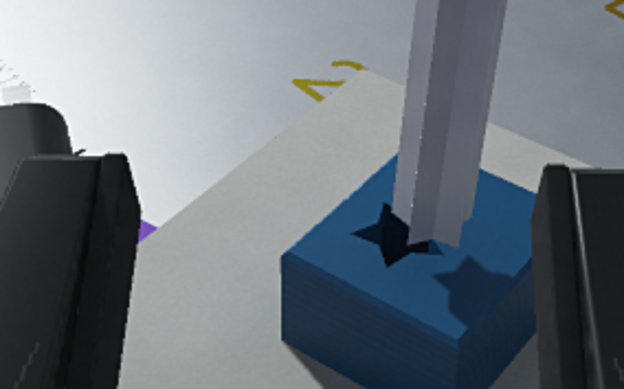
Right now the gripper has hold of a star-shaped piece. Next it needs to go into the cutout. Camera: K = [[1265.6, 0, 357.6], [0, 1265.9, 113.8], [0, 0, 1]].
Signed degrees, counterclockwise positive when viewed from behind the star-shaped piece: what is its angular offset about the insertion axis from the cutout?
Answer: -19.4
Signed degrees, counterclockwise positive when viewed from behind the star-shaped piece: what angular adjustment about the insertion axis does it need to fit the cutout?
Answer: +19.4
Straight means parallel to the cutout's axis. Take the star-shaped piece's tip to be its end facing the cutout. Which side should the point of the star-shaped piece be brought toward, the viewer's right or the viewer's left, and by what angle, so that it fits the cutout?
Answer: The viewer's right, 2.6°
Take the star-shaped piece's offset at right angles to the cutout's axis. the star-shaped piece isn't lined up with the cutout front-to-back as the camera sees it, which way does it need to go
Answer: back, away from the camera
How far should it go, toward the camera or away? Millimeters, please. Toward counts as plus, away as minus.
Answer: -2 mm
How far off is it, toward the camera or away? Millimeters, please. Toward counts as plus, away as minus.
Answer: +2 mm
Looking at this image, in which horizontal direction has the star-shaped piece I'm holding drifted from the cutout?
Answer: To the right.
